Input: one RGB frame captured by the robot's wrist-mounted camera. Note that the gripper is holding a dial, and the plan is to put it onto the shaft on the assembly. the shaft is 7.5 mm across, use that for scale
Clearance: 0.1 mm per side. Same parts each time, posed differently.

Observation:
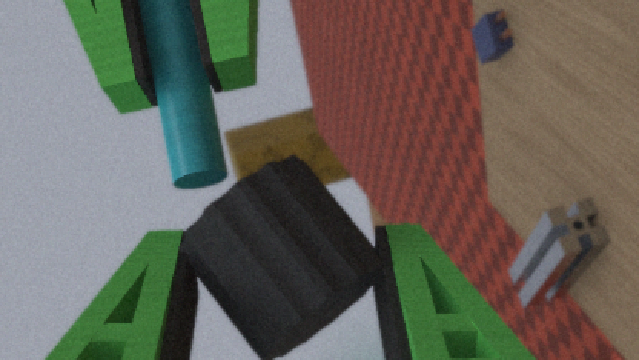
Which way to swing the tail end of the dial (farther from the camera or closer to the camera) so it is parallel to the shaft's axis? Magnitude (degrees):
farther, 4 degrees
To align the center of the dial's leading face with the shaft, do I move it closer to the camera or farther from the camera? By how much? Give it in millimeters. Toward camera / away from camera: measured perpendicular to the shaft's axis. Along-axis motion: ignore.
farther, 0.5 mm
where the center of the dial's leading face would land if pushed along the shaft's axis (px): [235, 172]
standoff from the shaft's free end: 4.9 mm

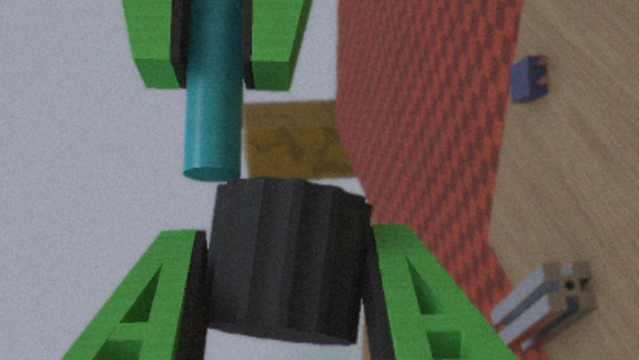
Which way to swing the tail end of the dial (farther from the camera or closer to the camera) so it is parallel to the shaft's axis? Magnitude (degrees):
closer, 1 degree
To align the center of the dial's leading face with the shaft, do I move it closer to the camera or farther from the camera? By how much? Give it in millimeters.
closer, 2.3 mm
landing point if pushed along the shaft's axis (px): [295, 182]
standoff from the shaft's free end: 2.1 mm

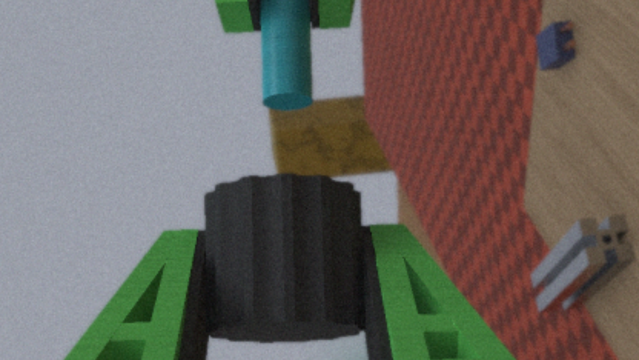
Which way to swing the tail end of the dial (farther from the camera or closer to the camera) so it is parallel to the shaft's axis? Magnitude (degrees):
farther, 2 degrees
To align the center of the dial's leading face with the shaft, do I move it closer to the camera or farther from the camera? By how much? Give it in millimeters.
farther, 11.9 mm
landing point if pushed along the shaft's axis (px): [279, 72]
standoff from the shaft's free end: 17.2 mm

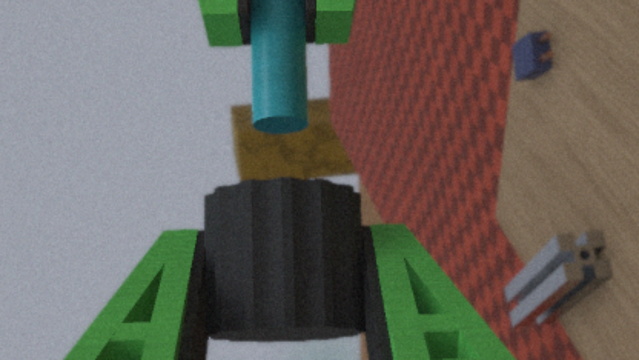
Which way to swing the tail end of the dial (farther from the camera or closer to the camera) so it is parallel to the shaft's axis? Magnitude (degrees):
0 degrees
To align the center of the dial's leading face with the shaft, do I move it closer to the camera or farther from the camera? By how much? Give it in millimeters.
0.0 mm
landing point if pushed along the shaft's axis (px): [280, 125]
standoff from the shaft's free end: 9.9 mm

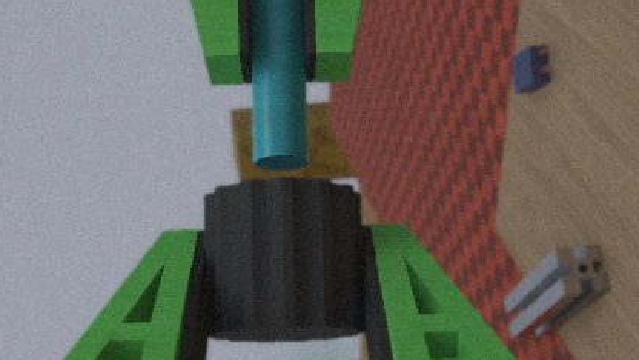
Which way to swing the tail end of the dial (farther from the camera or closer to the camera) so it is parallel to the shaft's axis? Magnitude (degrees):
0 degrees
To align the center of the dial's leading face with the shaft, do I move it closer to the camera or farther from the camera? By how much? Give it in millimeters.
farther, 2.9 mm
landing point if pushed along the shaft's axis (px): [281, 157]
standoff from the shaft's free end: 5.5 mm

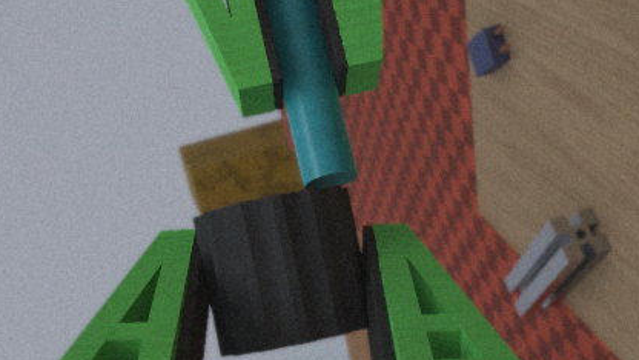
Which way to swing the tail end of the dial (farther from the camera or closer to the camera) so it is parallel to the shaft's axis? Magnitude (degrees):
closer, 10 degrees
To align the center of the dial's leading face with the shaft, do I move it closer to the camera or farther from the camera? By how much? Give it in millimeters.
farther, 4.3 mm
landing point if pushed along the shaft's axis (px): [266, 187]
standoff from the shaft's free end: 2.2 mm

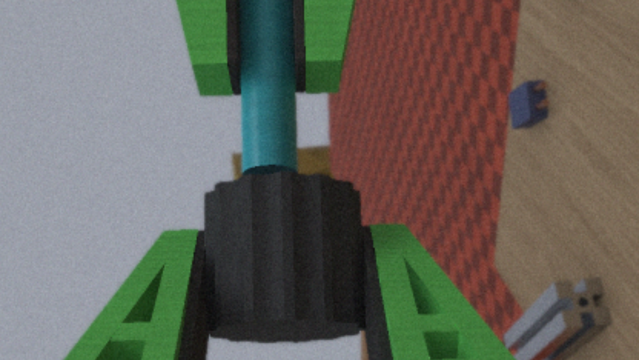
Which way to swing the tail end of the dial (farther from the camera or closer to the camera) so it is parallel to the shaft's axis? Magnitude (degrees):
0 degrees
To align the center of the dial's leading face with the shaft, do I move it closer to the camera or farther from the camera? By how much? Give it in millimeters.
farther, 0.1 mm
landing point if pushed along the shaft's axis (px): [281, 173]
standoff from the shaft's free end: 3.1 mm

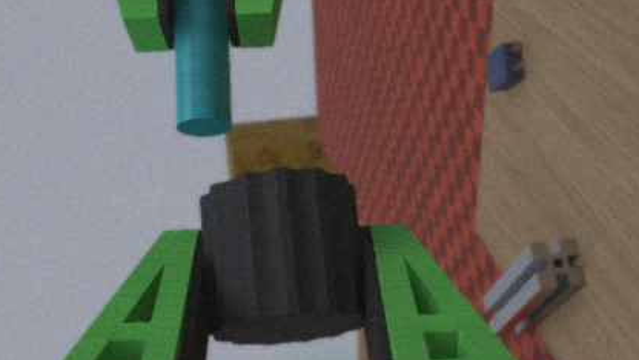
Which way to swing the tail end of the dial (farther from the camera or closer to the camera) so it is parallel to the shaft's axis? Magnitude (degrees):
farther, 4 degrees
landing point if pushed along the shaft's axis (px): [274, 124]
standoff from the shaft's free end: 9.8 mm
